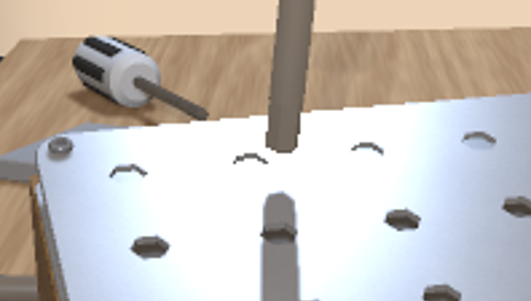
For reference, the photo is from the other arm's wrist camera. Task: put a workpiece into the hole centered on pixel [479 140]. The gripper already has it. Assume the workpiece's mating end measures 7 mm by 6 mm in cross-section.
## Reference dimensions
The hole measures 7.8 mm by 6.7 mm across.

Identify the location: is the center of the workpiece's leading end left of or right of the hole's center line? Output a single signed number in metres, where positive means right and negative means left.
-0.0401

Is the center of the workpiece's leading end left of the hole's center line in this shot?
Yes

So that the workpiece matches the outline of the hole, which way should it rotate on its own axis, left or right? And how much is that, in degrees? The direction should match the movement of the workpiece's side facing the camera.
Unclear from this view: probably between 12 degrees left and 24 degrees right. A closer look or another angle would help.

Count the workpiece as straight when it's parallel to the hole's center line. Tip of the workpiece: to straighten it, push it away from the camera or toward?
Away

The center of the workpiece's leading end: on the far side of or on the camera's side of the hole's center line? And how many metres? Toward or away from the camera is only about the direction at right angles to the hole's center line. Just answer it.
Camera's side, 0.0188 m

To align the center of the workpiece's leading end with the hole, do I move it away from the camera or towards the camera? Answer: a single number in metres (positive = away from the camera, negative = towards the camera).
0.0188

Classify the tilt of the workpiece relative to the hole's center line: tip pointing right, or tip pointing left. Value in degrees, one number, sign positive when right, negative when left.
-2

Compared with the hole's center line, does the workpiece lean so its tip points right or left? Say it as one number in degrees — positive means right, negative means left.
-2

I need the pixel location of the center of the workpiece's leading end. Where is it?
[281, 147]

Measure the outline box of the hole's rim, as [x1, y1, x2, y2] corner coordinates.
[462, 131, 496, 150]

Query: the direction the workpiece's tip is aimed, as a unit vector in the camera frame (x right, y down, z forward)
[-0.12, 0.90, 0.41]

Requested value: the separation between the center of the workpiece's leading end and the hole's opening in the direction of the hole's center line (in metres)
0.0054 m

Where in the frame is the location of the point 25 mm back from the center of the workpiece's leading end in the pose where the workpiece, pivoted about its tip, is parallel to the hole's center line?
[288, 37]

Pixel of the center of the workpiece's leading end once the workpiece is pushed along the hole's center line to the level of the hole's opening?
[279, 170]

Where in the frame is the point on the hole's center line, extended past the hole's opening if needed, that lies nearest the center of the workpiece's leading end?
[482, 119]
